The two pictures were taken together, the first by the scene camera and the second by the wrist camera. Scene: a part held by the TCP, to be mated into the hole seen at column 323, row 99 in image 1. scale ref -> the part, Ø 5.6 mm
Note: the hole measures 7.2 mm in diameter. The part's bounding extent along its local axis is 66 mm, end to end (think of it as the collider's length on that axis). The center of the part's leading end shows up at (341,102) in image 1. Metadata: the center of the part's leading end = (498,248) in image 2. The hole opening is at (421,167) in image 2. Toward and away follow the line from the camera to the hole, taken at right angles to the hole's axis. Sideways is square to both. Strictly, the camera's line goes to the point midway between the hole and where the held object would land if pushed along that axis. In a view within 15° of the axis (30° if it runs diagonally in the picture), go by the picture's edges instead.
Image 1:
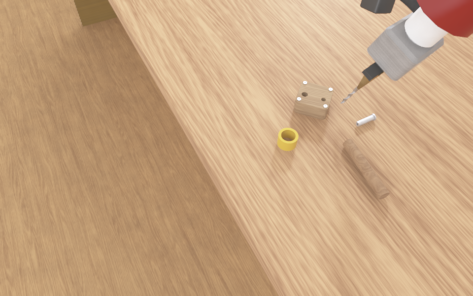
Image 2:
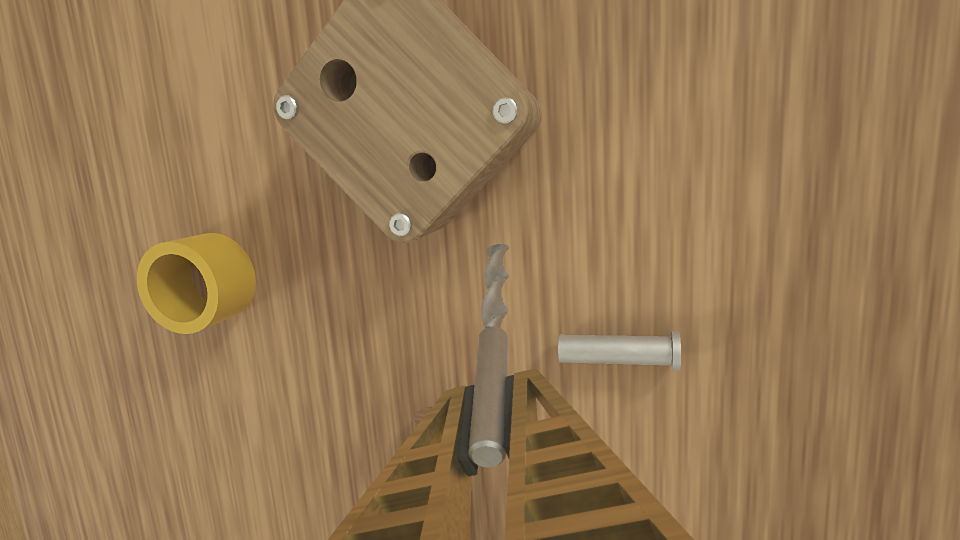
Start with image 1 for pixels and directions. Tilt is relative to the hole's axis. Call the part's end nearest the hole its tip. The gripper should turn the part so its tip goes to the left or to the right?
So the tip goes to the right.

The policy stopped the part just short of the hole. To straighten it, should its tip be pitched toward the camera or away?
Its tip should be pitched toward the camera.

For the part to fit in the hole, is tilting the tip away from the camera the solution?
No

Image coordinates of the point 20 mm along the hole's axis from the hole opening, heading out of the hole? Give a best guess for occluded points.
(326,90)

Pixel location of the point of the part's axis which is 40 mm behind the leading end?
(356,89)

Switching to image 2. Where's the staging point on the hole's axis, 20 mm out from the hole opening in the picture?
(390,170)

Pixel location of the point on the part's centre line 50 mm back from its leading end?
(490,385)

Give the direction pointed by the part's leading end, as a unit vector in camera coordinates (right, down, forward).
[0.05, -0.51, 0.86]

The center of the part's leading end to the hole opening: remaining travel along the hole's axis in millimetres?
2.6 mm

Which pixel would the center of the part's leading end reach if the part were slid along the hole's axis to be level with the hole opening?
(500,246)

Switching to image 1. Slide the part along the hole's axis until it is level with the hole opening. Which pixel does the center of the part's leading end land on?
(341,103)

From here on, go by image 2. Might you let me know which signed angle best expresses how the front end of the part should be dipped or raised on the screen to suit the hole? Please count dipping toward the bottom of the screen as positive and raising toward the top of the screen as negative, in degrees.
+20°

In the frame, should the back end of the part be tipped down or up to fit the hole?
up
